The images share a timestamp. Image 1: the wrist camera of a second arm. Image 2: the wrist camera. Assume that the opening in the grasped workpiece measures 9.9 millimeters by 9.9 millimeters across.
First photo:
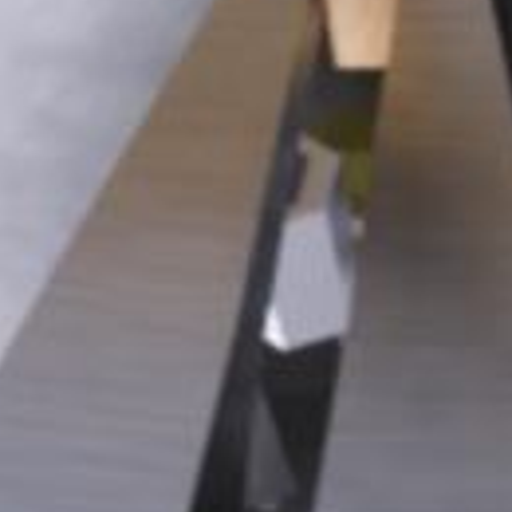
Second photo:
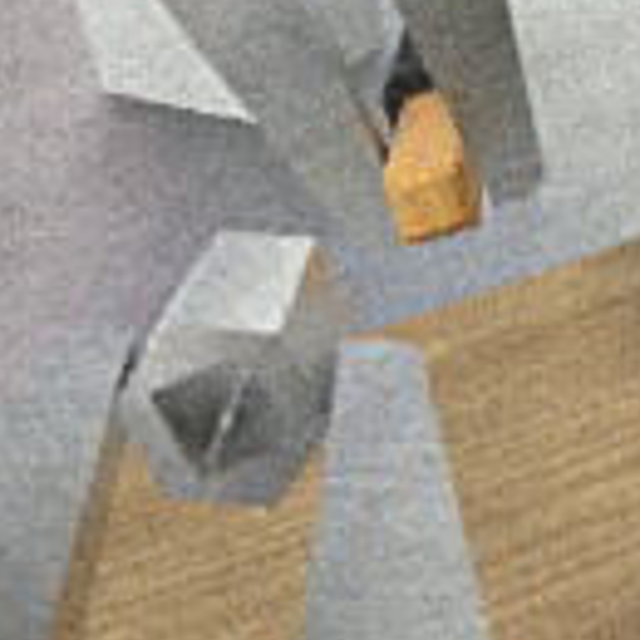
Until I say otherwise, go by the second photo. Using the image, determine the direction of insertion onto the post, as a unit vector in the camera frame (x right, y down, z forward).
[-0.01, -0.16, 0.99]

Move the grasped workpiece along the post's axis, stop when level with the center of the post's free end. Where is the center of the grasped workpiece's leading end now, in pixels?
(293, 241)

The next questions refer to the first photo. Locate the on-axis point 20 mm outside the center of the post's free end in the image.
(392, 154)

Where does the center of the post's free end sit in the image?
(377, 49)

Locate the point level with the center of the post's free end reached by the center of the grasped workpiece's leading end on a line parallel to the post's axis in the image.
(240, 57)

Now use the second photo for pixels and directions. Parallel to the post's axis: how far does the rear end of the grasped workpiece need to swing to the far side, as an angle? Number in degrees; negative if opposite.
+1

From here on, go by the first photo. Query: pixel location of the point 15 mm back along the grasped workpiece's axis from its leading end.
(285, 243)

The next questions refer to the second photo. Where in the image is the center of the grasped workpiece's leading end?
(265, 311)

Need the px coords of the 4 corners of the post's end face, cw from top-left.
(389, 185), (452, 165), (473, 225), (410, 244)

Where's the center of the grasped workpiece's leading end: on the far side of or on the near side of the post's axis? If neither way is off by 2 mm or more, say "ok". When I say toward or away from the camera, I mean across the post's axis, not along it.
Far side

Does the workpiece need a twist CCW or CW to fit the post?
It needs an 8° twist CW.

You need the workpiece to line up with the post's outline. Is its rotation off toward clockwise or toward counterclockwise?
It's off toward counterclockwise.

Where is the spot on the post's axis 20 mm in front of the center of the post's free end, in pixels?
(421, 262)

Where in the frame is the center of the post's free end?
(431, 205)

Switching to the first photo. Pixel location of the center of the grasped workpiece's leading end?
(268, 176)

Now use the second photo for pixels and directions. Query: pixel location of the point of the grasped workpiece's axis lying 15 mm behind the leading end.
(243, 365)
